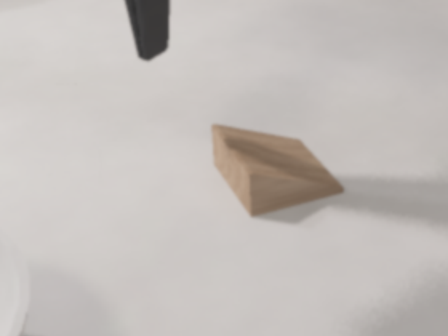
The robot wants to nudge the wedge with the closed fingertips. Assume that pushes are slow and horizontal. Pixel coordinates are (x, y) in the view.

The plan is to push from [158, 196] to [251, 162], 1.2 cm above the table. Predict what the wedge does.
It slides along with almost no turn.
